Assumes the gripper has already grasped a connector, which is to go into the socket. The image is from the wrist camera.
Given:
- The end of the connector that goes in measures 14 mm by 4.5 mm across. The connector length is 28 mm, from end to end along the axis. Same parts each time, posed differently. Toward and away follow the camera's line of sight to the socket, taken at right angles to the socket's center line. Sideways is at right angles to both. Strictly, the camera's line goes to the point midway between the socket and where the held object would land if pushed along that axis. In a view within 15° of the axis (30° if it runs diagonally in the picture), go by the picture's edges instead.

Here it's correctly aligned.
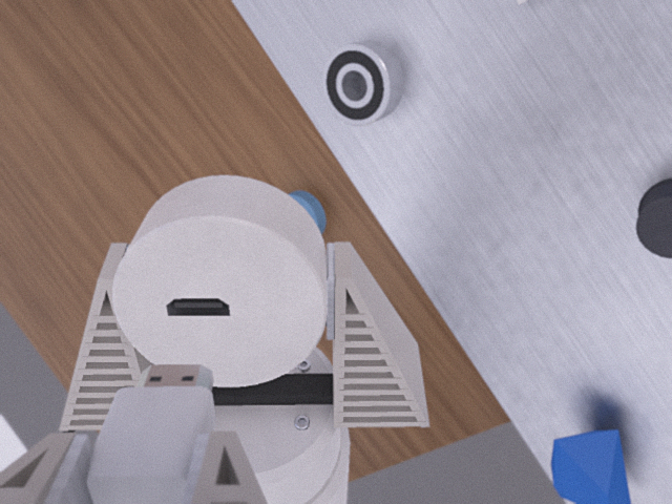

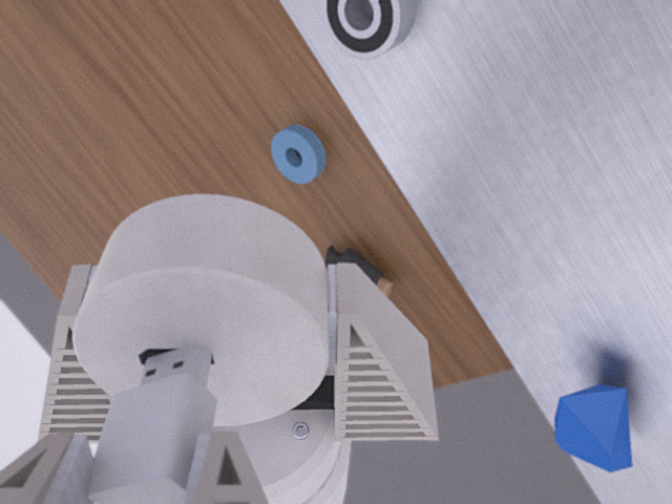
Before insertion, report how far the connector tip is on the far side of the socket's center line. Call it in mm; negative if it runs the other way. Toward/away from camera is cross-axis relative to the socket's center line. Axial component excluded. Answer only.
-0.1
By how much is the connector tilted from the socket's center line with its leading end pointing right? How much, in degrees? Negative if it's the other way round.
0
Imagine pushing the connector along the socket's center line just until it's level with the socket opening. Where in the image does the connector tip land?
(175, 356)
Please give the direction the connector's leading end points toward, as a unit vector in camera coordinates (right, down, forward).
[-0.01, -0.67, 0.74]
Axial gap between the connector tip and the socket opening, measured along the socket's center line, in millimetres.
0.2 mm

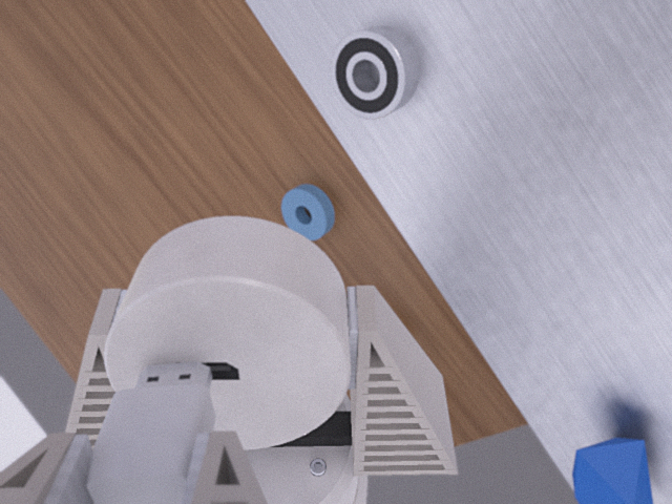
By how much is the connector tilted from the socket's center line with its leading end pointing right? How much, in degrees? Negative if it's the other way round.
0
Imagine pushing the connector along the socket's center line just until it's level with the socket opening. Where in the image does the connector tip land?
(176, 368)
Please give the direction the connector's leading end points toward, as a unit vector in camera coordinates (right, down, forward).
[-0.04, -0.53, 0.84]
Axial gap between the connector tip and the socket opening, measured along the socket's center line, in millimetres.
0.8 mm

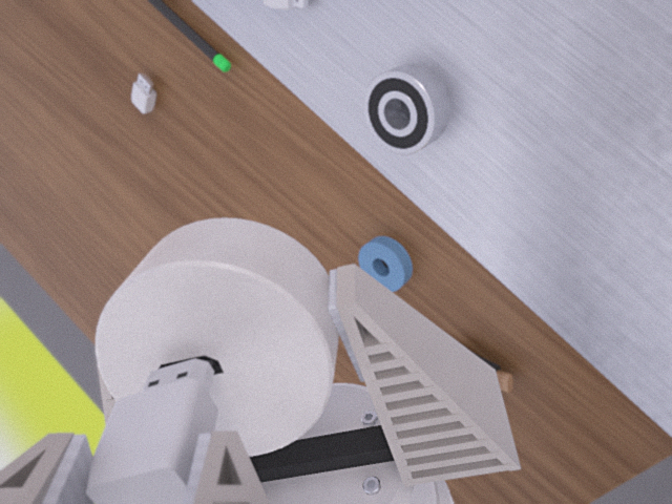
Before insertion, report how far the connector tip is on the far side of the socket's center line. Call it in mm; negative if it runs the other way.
-1.4
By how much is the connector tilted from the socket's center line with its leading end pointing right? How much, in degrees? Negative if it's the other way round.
-8
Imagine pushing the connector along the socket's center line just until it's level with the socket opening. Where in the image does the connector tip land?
(183, 361)
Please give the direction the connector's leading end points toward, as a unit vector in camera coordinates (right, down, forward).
[-0.02, -0.52, 0.85]
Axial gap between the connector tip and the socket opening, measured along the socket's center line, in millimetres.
3.3 mm

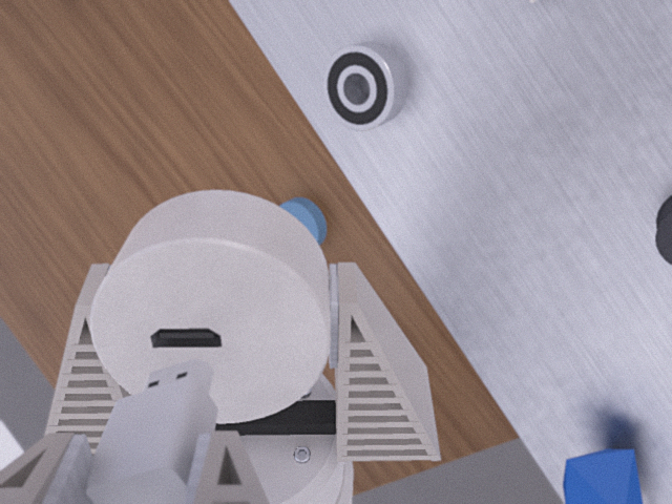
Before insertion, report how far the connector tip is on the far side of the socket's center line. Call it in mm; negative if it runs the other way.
3.3
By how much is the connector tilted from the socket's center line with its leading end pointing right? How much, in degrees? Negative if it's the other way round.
0
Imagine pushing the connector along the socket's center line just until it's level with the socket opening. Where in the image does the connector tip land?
(184, 350)
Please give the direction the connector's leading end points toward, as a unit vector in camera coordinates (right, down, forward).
[-0.02, -0.52, 0.86]
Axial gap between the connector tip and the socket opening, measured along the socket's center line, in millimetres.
6.8 mm

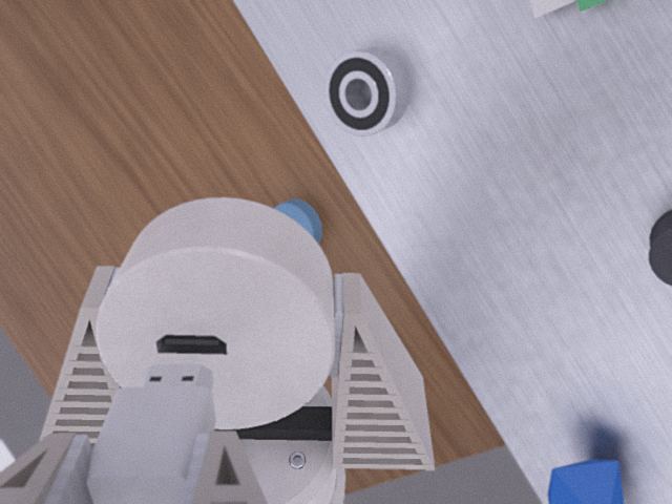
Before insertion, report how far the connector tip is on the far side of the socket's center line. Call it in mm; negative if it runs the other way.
2.0
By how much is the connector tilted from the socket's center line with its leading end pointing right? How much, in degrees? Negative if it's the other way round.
0
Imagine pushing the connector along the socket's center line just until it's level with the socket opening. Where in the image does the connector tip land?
(184, 350)
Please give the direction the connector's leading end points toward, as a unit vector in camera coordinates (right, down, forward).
[-0.02, -0.52, 0.85]
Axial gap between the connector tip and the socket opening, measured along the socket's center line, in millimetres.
6.5 mm
